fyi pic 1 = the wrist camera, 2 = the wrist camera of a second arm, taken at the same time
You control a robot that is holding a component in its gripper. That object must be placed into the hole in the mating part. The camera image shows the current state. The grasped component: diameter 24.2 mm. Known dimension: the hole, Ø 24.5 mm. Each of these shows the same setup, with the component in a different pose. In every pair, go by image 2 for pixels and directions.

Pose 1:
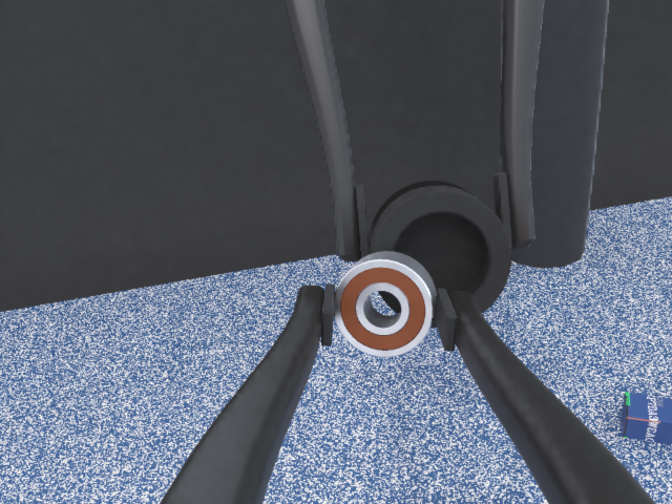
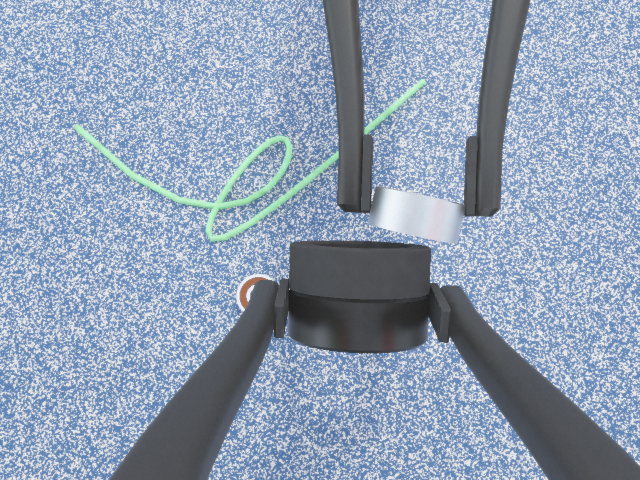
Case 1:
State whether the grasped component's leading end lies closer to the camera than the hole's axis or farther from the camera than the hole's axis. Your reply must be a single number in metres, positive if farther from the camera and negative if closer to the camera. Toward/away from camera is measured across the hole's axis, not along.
0.009

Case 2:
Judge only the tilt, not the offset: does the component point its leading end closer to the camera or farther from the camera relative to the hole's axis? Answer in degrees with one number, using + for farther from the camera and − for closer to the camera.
0
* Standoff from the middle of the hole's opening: 0.003 m

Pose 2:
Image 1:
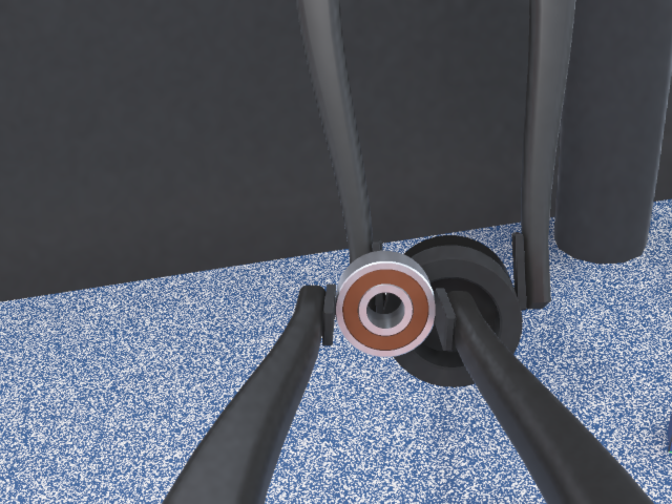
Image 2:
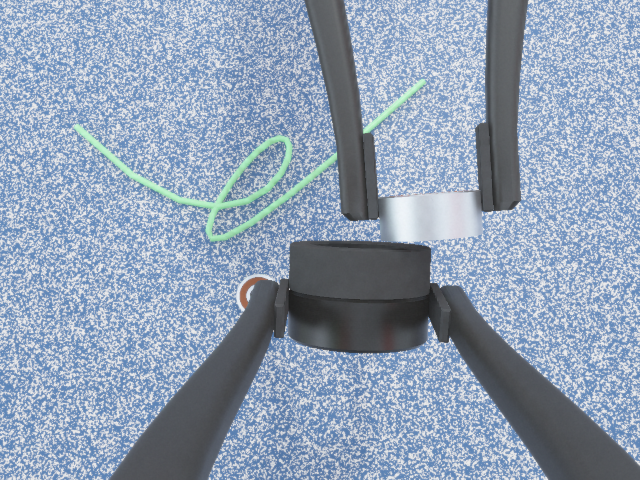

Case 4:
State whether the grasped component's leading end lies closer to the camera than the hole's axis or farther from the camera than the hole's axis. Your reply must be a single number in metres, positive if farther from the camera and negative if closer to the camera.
-0.008

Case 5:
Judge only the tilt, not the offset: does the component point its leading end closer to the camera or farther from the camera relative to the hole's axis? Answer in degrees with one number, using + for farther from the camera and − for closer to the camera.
1
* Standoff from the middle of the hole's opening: 0.003 m

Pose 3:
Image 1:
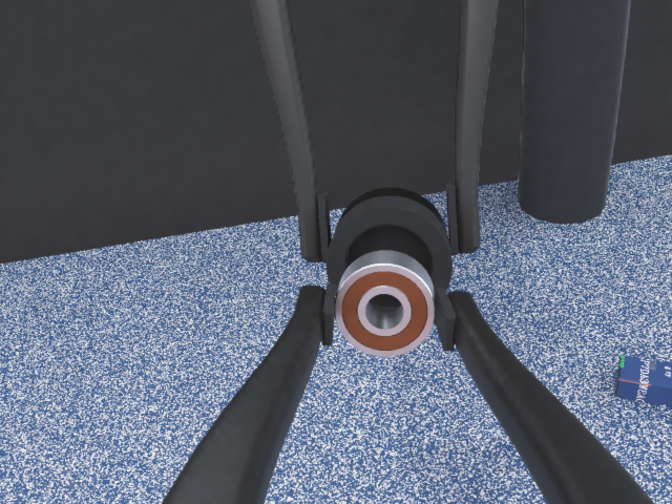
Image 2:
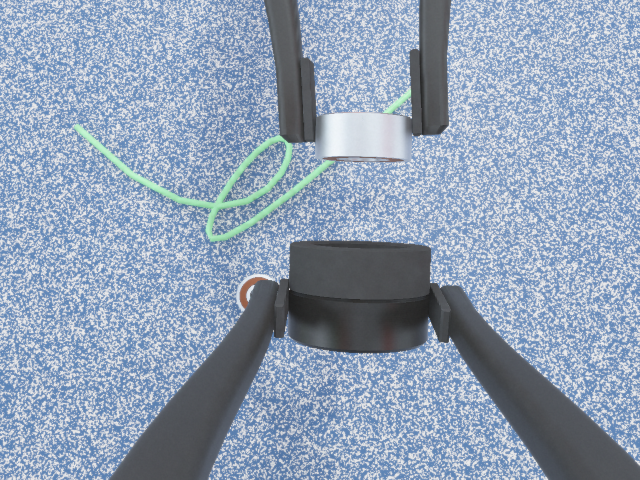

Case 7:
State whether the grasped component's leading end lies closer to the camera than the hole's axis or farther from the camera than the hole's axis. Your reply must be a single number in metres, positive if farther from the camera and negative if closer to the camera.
0.000

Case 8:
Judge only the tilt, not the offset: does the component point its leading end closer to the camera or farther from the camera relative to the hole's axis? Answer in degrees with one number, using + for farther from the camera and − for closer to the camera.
0
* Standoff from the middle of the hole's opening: 0.022 m

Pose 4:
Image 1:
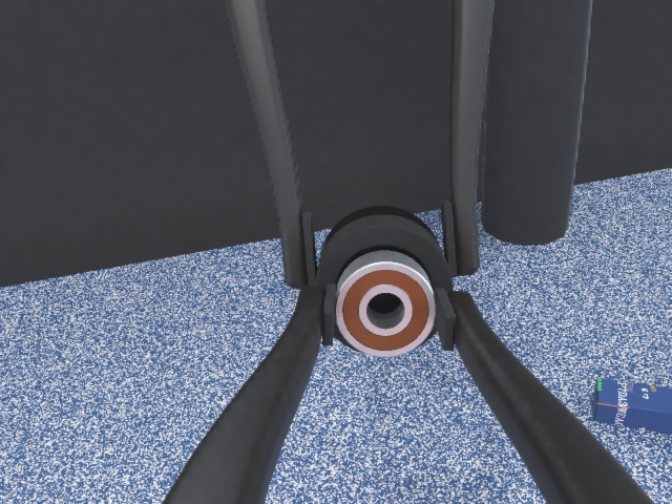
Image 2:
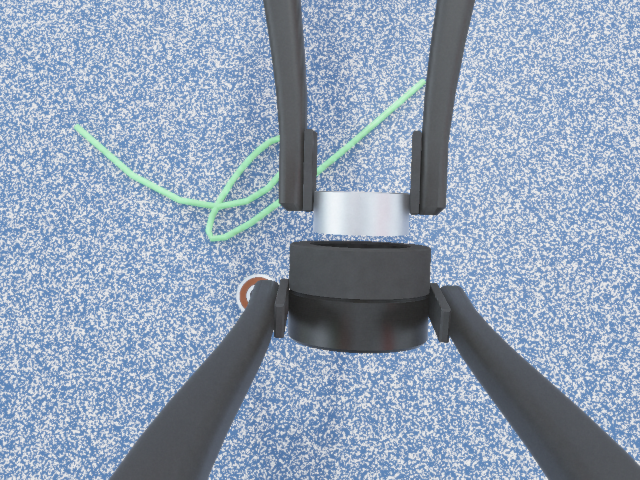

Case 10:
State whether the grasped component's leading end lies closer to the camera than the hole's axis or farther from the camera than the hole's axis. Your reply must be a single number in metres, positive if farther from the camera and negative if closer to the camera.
0.000

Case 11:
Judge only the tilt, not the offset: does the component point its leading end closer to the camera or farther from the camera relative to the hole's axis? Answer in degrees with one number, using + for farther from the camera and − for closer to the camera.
0
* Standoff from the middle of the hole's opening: 0.003 m

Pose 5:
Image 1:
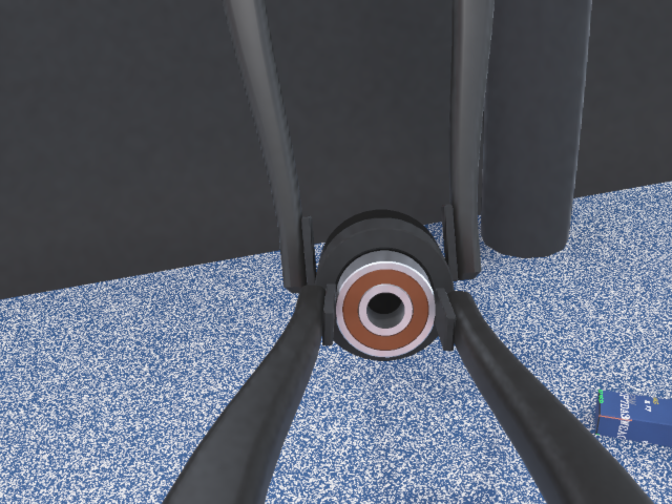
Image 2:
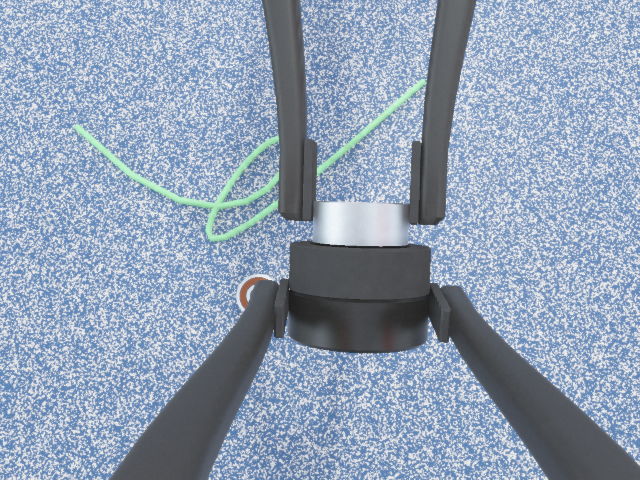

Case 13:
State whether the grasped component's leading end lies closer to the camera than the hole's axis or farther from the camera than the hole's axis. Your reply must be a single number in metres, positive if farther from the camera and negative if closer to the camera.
0.000

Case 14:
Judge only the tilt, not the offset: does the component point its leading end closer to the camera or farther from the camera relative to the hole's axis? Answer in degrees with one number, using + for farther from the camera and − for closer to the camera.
0
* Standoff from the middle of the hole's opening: 0.001 m

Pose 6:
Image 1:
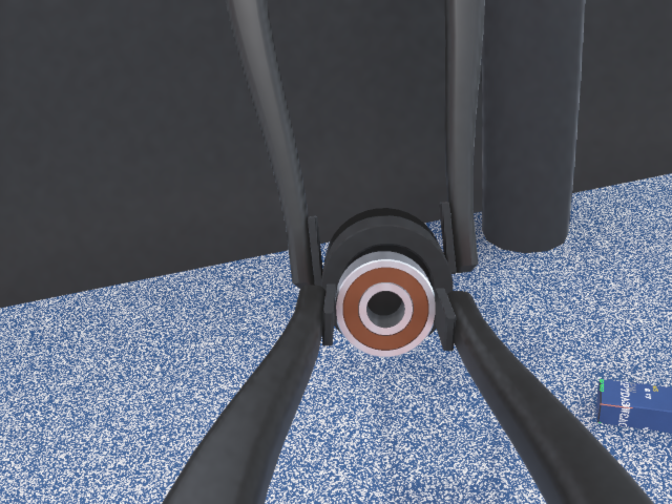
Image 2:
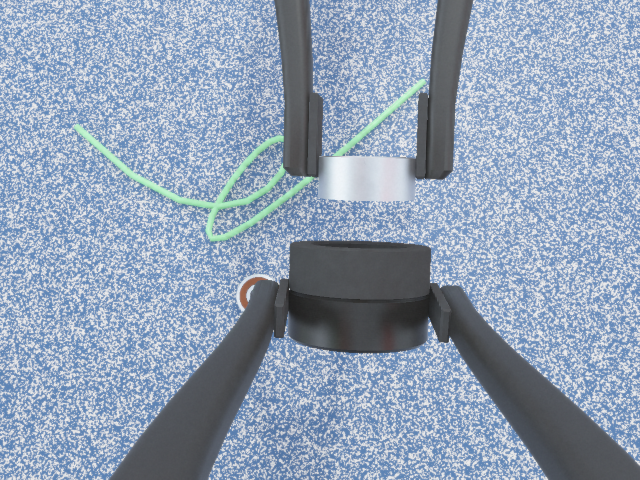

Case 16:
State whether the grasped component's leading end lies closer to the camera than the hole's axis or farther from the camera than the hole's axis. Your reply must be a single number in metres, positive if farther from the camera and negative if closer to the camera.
-0.002

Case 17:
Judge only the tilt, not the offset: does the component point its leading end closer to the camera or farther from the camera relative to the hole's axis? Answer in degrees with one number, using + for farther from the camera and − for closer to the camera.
3
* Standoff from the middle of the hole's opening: 0.012 m
